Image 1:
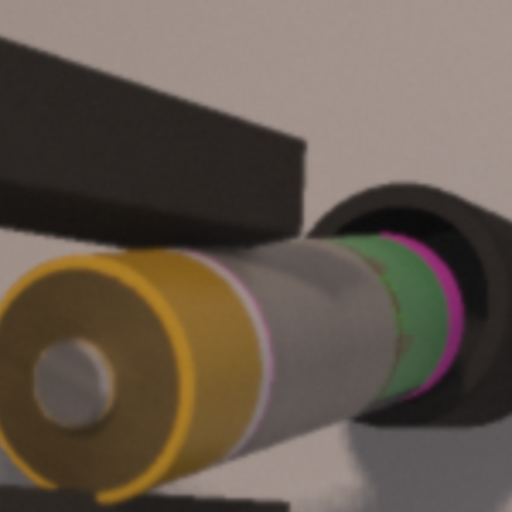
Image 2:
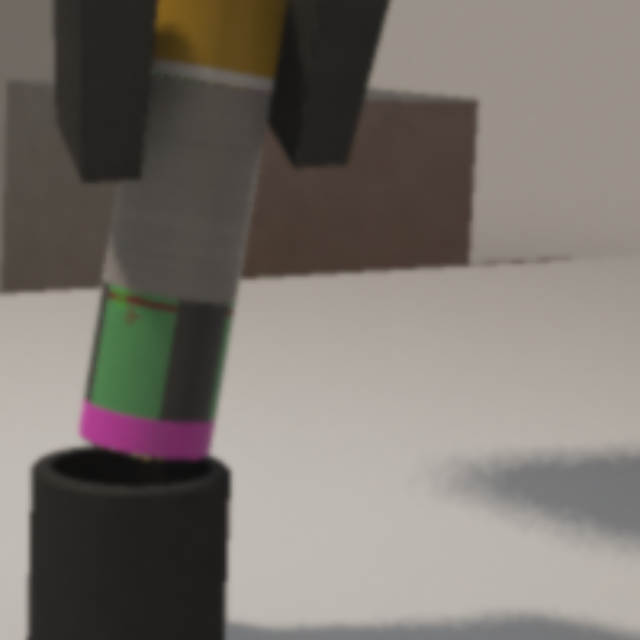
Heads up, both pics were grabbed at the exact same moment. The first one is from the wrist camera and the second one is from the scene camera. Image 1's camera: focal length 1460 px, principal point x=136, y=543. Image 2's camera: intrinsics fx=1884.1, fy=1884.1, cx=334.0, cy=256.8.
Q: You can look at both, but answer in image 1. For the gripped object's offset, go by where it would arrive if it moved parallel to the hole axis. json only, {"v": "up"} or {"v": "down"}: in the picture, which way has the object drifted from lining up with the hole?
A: {"v": "down"}
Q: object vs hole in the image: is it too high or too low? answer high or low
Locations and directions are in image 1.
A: low
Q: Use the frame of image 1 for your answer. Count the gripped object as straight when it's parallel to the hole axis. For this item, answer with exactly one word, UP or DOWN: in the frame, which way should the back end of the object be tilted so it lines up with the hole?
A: UP
